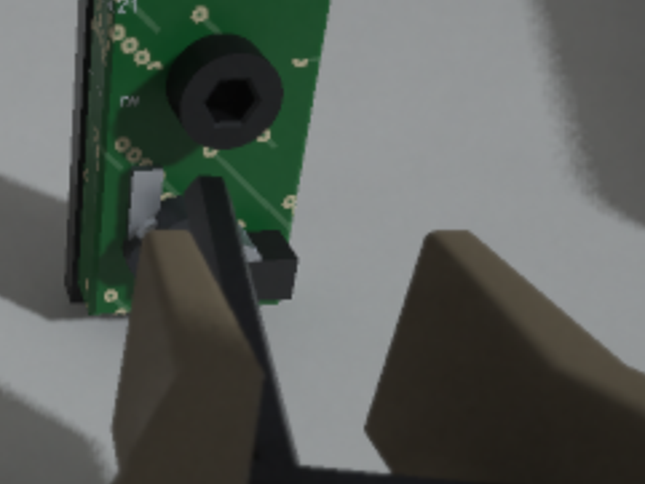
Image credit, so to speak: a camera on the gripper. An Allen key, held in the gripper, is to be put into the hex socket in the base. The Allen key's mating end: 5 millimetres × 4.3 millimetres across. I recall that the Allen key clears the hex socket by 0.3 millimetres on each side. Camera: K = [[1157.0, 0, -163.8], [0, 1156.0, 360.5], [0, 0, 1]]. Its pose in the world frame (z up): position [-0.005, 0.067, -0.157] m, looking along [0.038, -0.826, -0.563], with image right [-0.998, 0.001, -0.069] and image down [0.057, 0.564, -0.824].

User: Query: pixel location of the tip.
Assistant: (206, 192)
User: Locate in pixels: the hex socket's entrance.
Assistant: (231, 102)
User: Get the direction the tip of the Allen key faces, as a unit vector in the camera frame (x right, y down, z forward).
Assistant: [0.16, -0.56, 0.81]
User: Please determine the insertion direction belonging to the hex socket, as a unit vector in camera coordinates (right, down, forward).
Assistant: [0.00, -0.56, 0.83]
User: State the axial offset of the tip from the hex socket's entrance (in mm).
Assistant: 12.5 mm
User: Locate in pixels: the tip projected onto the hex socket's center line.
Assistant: (265, 148)
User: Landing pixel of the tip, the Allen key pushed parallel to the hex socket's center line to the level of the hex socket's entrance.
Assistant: (177, 145)
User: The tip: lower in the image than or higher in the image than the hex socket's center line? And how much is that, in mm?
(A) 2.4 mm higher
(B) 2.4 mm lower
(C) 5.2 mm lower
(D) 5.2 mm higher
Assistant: C
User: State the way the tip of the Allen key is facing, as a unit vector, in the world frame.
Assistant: [-0.16, -0.99, -0.01]
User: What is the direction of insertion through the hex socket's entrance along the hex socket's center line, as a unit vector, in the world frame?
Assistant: [0.00, -1.00, 0.00]
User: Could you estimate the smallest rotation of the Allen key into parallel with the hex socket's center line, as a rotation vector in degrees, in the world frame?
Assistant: [0, 0, 9]
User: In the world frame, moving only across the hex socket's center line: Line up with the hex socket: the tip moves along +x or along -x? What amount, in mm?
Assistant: -x, 5.6 mm
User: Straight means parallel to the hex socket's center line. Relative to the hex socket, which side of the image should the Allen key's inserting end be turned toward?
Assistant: Left
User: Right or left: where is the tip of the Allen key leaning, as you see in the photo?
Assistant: right
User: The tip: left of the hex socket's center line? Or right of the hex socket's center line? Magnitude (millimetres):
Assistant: Left, 5.2 mm
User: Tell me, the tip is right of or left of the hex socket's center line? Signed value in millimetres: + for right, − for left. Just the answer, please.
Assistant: -5.2
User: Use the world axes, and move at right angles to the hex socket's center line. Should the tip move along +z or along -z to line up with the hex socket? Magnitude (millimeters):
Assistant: +z, 4.8 mm
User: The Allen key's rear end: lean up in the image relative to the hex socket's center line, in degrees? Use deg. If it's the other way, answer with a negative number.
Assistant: 0
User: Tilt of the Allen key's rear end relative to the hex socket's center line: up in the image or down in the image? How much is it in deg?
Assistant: 0 degrees
